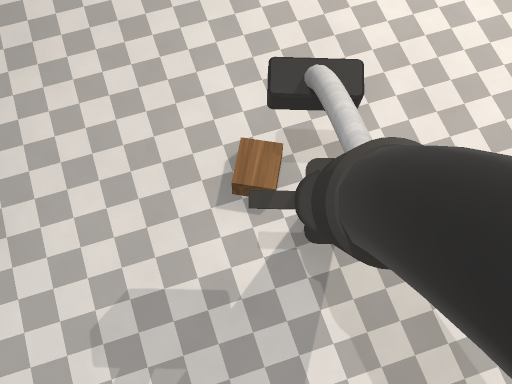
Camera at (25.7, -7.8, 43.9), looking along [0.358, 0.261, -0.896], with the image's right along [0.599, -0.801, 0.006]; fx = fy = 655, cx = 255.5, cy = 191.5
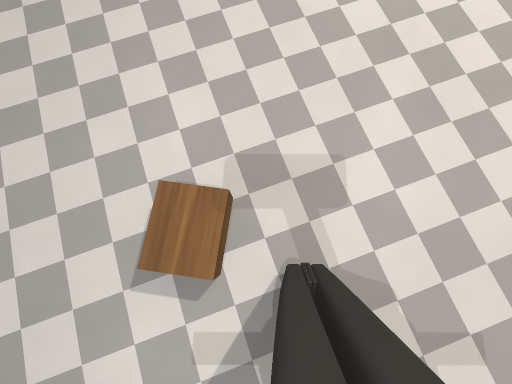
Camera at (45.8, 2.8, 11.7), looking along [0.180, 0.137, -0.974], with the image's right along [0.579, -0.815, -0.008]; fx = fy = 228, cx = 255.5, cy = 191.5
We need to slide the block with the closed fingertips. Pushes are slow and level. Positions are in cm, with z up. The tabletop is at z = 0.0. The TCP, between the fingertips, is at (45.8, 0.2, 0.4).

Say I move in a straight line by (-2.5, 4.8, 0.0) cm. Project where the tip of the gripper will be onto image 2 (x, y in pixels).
(191, 260)

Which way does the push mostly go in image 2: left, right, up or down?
left

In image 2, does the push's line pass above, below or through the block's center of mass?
Below it

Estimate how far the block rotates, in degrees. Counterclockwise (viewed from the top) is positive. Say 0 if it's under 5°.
-44
